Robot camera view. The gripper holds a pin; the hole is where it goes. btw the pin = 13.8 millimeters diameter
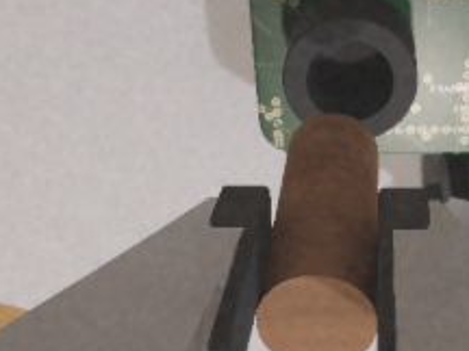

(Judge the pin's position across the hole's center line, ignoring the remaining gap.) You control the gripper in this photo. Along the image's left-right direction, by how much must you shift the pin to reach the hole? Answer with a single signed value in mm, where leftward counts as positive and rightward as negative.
-1.8 mm

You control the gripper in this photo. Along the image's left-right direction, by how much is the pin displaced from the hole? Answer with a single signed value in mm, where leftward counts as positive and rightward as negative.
+1.8 mm
